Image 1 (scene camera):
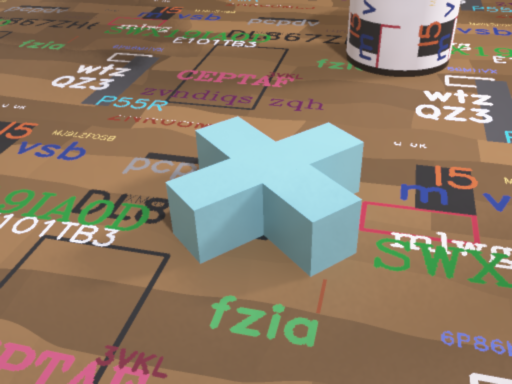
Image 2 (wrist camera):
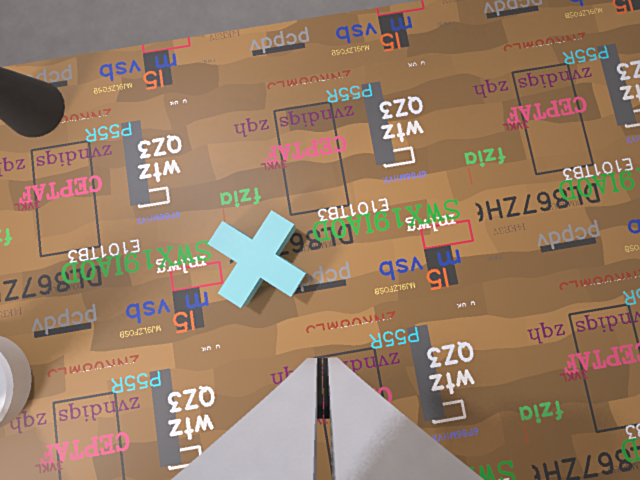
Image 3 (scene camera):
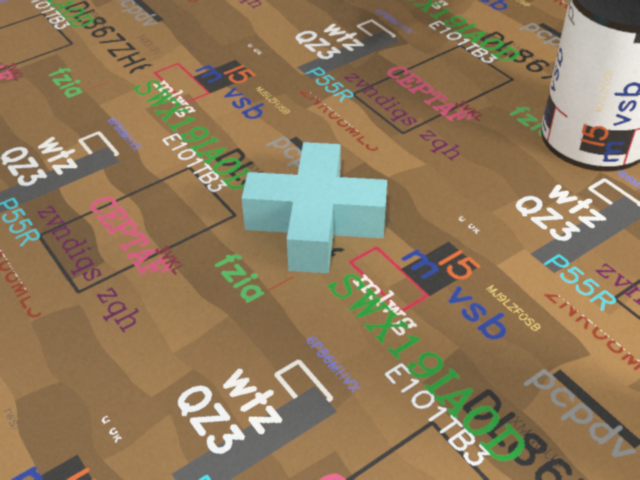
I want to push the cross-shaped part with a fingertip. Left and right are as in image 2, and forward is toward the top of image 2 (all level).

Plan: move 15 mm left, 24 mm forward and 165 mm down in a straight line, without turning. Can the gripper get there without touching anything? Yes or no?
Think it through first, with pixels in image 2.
Path of the gripper's tip: [322, 363] to [304, 279]
Height above the table: 180 mm to 15 mm
After 157 mm, a finger hits the cross-shaped part at [300, 281].
Answer: No
